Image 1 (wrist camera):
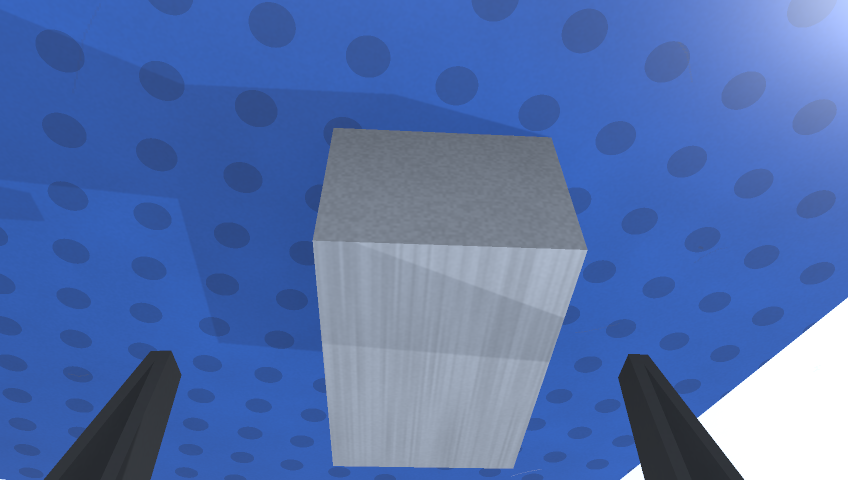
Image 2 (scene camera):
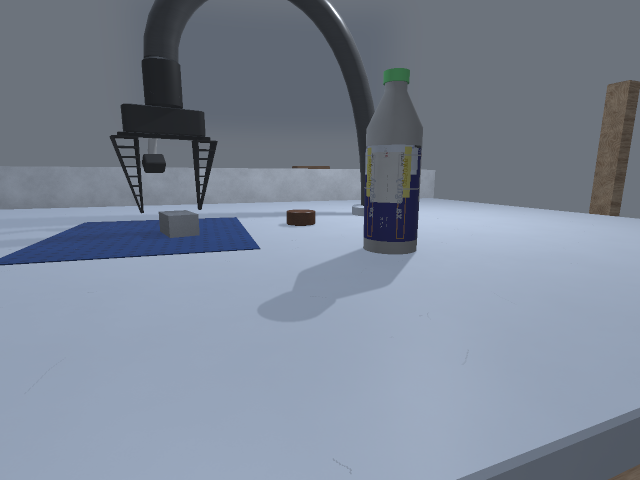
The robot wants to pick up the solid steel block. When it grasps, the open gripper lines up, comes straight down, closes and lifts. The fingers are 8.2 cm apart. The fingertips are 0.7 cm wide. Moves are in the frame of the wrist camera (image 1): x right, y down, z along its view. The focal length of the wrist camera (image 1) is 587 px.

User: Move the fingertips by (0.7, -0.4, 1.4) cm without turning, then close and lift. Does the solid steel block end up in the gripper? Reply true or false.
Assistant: true

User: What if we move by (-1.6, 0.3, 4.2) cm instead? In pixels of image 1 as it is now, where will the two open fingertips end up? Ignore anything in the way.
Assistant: (182, 341) and (504, 344)

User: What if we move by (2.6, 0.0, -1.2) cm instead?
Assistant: (306, 379) and (806, 382)

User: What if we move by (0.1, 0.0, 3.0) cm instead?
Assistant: (234, 336) and (583, 339)

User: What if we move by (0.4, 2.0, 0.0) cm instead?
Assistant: (200, 471) and (646, 471)

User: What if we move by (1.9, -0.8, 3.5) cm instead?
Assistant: (314, 298) and (651, 301)
